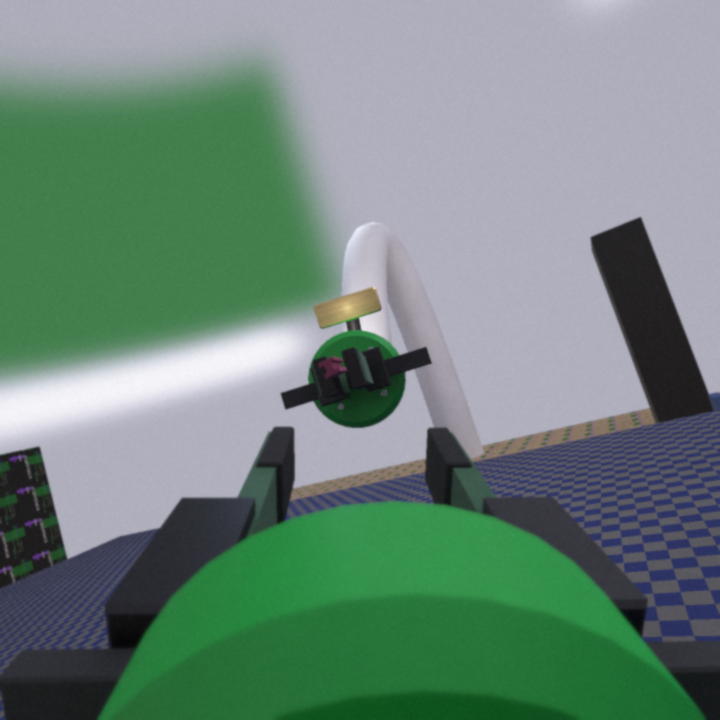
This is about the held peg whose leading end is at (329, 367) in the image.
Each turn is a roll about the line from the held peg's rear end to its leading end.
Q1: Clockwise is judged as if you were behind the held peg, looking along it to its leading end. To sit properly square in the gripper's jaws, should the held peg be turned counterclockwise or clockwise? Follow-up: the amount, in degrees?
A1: counterclockwise, 11°
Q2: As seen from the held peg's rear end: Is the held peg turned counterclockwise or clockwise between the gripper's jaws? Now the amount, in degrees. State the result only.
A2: clockwise, 11°
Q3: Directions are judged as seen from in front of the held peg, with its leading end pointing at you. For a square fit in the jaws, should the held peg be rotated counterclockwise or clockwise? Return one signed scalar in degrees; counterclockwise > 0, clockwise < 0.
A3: -11
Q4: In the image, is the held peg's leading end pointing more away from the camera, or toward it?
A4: toward
